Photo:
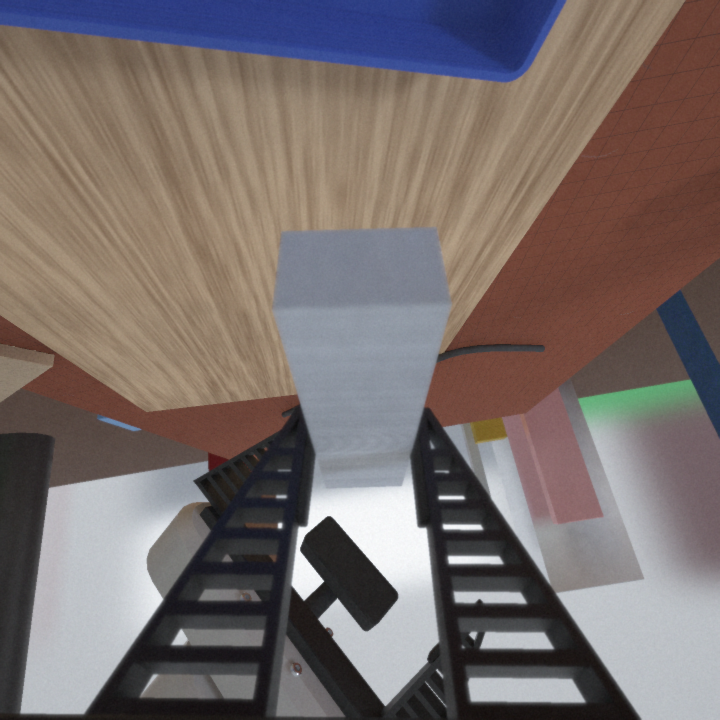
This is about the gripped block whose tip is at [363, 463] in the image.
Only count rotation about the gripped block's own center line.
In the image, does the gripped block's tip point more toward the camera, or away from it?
Away

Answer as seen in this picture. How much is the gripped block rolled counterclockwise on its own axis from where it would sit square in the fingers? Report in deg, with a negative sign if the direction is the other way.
2.0
